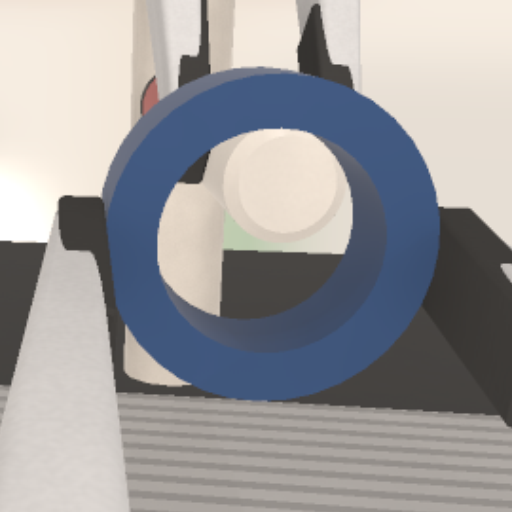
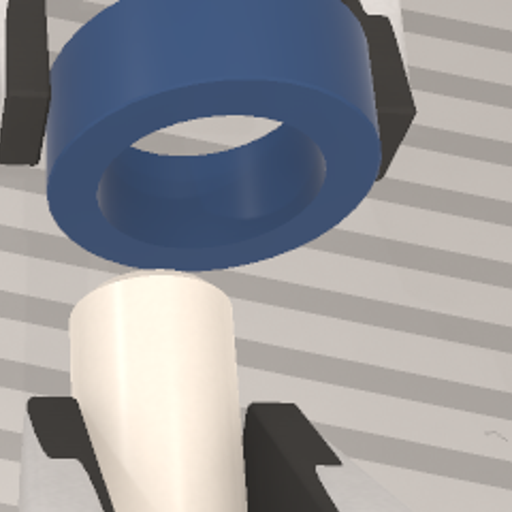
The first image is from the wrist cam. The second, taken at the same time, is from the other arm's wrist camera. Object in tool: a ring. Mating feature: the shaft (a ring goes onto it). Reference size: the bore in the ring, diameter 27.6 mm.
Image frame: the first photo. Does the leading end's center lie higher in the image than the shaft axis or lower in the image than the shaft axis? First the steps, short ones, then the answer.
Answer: Leading end at (249,220), shaft at (287,184)
Gap along the axis ≈ 18.0 mm
Pushed straight on, it lands at (227,197)
Its miss has a component of 12.9 px toward the bottom of the picture
Scale that way ≈ 6.64 px/mm
Offset = 12.9 / 6.64 = 1.9 mm
Answer: Lower
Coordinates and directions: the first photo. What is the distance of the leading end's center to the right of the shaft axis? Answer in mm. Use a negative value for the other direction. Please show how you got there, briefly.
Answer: Leading end at (249,220), shaft at (287,184)
Gap along the axis ≈ 18.0 mm
Pushed straight on, it lands at (227,197)
Its miss has a component of 59.6 px left
Scale that way ≈ 6.69 px/mm
Offset = 59.6 / 6.69 = 8.9 mm
Answer: -8.9
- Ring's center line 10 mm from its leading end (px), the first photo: (263,235)
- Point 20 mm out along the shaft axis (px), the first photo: (320,208)
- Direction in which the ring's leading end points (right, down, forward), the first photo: [0.01, -0.26, 0.96]
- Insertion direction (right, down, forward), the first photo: [0.01, -0.26, 0.96]
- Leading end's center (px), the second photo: (209,187)
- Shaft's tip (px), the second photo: (149,302)
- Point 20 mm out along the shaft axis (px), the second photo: (141,160)
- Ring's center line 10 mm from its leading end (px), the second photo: (204,121)
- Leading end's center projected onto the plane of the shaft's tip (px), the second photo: (218,314)
